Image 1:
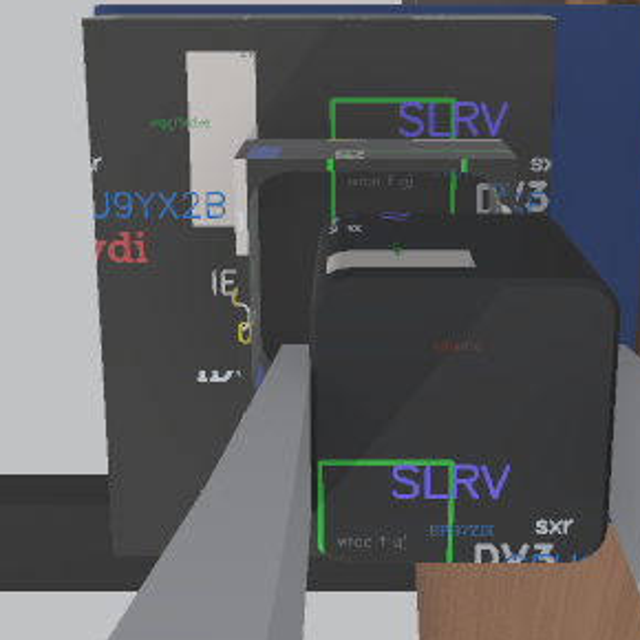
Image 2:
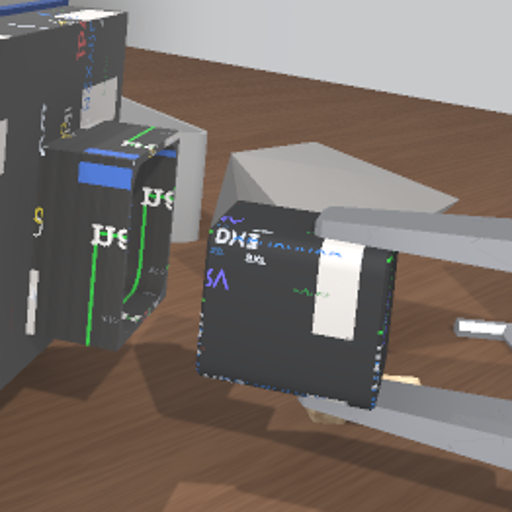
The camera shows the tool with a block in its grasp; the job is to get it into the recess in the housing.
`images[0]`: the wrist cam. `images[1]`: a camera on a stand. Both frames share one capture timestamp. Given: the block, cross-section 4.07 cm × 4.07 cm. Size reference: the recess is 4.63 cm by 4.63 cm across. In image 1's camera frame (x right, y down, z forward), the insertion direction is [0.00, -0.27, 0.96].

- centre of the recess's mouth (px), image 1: (374, 295)
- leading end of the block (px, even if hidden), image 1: (439, 330)
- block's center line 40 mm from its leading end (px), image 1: (459, 413)
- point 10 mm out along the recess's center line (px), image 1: (375, 310)
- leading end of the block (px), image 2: (217, 283)
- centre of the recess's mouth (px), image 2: (150, 234)
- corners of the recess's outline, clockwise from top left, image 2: (134, 168), (177, 139), (164, 291), (120, 339)
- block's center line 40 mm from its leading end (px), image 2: (367, 310)
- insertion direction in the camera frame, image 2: [-0.94, -0.11, 0.33]
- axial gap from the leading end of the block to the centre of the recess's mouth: 20.0 mm
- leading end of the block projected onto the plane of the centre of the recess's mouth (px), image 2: (146, 271)
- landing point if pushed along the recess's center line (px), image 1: (431, 299)
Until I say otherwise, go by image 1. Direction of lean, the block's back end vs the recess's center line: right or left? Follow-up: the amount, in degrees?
0°
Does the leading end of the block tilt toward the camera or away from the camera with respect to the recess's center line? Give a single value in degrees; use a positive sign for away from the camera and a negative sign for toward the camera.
0
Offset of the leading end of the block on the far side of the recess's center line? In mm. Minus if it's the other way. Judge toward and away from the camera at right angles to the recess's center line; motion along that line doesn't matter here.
2.4
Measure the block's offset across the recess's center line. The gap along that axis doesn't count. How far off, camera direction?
2.4 mm too far from the camera.
